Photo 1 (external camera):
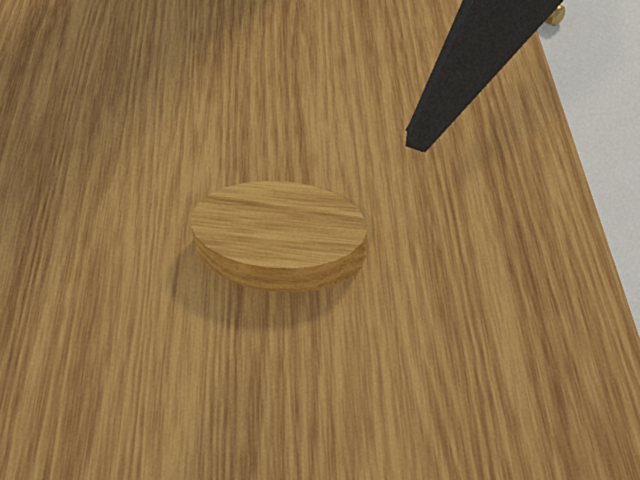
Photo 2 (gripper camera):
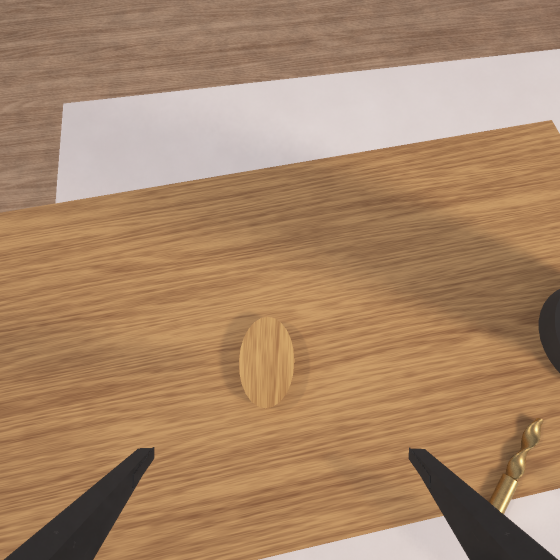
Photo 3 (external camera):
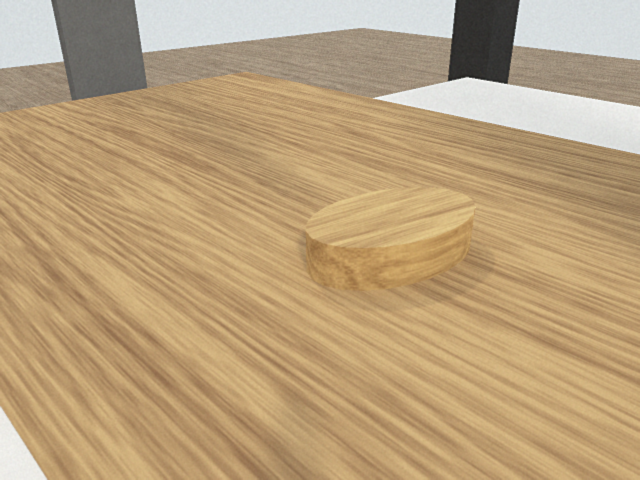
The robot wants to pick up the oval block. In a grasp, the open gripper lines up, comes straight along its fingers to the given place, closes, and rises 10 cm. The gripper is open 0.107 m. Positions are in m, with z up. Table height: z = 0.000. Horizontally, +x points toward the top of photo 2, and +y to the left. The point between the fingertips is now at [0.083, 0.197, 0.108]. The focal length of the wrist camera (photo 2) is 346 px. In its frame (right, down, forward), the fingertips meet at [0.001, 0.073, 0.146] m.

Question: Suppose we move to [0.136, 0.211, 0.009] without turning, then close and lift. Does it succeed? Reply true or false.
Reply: true
